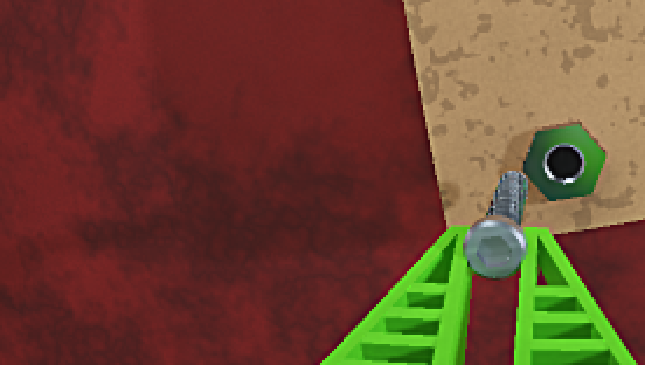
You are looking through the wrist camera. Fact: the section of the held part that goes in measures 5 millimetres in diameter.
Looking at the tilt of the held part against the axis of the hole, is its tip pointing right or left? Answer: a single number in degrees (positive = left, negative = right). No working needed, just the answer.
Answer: -0.2
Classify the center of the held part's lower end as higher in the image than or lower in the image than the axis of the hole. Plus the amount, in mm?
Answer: 2.5 mm lower
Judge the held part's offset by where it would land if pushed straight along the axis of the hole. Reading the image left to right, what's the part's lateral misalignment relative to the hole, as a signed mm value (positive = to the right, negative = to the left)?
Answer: -8.0 mm
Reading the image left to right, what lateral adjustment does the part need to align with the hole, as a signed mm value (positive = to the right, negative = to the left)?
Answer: +8.0 mm
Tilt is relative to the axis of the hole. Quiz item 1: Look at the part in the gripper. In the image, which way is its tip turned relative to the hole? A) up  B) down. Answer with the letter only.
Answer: B
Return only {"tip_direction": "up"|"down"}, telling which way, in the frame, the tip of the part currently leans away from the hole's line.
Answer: {"tip_direction": "down"}
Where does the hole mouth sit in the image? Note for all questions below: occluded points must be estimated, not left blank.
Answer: (564, 163)
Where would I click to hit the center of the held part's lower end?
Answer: (513, 185)
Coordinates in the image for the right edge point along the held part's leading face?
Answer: (528, 185)
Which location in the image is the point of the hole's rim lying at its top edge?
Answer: (564, 146)
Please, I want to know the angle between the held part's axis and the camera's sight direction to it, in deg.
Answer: 12.9
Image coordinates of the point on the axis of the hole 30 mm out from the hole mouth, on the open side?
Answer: (562, 218)
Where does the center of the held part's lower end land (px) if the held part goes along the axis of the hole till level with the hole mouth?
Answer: (515, 177)
